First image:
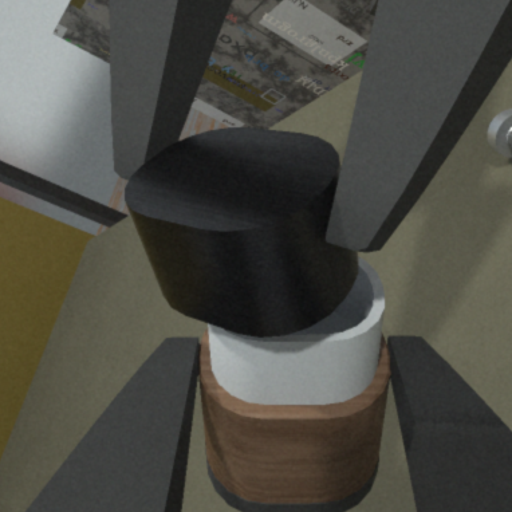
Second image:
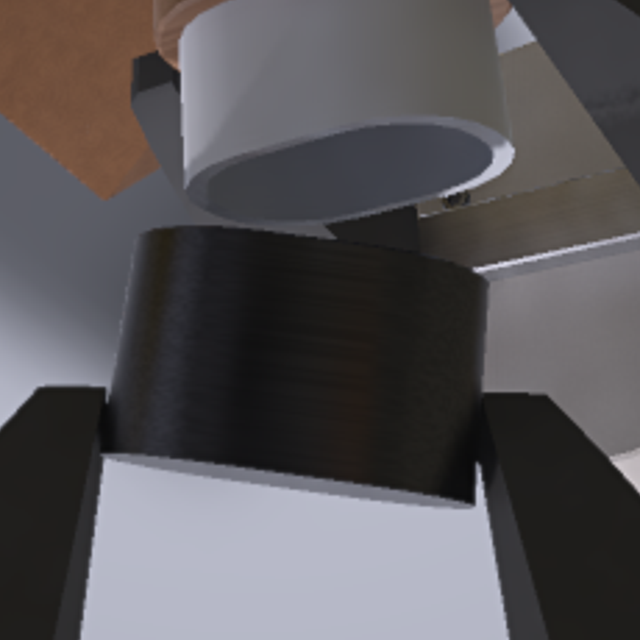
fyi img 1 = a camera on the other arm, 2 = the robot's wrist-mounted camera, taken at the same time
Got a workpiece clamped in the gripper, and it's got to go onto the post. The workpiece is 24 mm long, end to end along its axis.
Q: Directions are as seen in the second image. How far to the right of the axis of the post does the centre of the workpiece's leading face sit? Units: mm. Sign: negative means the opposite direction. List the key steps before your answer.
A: Leading end at (310, 266), post at (347, 176)
Gap along the axis ≈ 8.4 mm
Pushed straight on, it lands at (304, 198)
Its miss has a component of 45.3 px to the left
Scale that way ≈ 8.45 px/mm
Offset = 45.3 / 8.45 = 5.4 mm
So: -5.4
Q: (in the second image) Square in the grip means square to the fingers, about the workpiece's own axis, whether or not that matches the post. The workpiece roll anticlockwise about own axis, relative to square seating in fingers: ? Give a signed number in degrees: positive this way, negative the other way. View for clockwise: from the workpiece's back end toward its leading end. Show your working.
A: Across its leading end, its midline runs from (136, 243) to (486, 290)
Square in the fingers, that would run from (136, 243) to (486, 290)
So it's rolled about 0°
So: 0
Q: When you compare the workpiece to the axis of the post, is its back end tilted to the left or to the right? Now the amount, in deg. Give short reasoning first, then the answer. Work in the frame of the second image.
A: Leading end at (310, 266)
20 mm back along its center line: (289, 443)
If it were straight, that would be at (325, 442)
The difference has a component of 35.9 px to the left
At about 8.97 px/mm, that's 35.9 / 8.97 = 4.0 mm
Its back end leans asin(4.0 / 20) = 12° that way, so its leading end points to the right
So: Left, 12°
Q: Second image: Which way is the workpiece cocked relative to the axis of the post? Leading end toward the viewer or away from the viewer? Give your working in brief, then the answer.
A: If it were straight, the workpiece would be seen about 74° from end-on
It's seen about 78° from end-on
Its back end leans 78 - 74 = 4° away from the viewer, so its leading end points toward the viewer
So: Toward
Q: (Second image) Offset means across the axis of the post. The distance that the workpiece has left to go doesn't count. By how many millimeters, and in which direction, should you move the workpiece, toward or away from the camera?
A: 6.5 mm toward the camera
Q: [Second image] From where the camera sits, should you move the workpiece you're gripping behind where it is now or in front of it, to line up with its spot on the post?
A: In front
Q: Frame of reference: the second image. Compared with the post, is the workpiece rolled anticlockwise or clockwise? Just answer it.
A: Clockwise
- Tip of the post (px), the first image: (294, 289)
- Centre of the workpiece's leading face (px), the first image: (257, 270)
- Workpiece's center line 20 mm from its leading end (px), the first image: (234, 190)
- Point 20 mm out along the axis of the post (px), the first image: (296, 215)
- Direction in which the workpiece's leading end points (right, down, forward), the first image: [0.21, 0.85, 0.48]
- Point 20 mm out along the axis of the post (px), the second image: (365, 349)
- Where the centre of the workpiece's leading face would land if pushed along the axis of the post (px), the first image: (258, 301)
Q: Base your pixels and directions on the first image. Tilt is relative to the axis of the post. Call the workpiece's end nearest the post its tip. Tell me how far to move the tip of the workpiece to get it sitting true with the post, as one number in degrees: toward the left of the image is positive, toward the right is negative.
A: 12°
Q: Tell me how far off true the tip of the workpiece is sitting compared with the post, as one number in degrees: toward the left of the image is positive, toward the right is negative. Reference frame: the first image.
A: -12°
